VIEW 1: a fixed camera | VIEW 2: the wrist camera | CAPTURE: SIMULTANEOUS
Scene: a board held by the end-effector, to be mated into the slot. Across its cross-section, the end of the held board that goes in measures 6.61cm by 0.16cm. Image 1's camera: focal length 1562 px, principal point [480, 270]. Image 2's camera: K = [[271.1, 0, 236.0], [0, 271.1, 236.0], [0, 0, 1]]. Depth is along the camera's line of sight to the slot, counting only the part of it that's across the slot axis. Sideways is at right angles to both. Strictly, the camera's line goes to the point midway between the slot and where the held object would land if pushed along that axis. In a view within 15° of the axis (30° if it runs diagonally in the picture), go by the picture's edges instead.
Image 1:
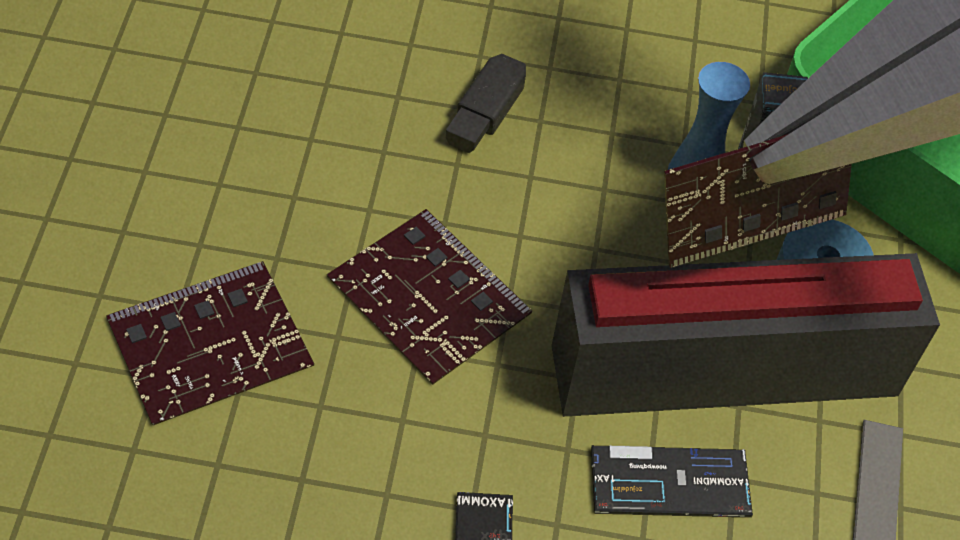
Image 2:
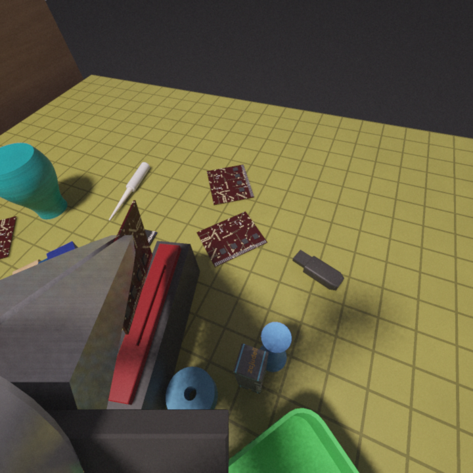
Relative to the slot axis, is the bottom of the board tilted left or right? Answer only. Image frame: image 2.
Left
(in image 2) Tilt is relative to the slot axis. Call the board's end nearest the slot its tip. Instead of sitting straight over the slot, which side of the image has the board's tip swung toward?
Left
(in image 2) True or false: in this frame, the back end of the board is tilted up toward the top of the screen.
True
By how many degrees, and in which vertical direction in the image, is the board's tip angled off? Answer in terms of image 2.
11° down
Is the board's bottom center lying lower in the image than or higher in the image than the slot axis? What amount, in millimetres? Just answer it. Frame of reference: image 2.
Lower, 2.2 mm
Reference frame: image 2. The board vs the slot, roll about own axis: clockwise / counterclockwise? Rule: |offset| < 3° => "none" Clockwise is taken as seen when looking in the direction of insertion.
Counterclockwise
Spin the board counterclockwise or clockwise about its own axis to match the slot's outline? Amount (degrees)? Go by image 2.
Clockwise, 9°
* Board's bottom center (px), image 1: [757, 240]
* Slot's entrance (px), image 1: [737, 281]
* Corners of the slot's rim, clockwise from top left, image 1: [651, 284], [820, 275], [822, 279], [652, 288]
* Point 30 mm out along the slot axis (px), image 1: [754, 234]
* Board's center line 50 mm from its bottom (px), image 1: [760, 150]
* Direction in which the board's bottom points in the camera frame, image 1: [0.13, 0.57, 0.81]
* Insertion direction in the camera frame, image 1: [-0.07, 0.57, 0.82]
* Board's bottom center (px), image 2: [141, 290]
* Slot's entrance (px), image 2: [152, 301]
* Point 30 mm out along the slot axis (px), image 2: [139, 284]
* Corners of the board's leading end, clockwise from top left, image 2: [150, 256], [152, 256], [129, 332], [126, 332]
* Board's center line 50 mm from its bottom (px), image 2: [120, 238]
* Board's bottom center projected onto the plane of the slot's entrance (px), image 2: [152, 303]
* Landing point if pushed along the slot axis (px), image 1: [742, 280]
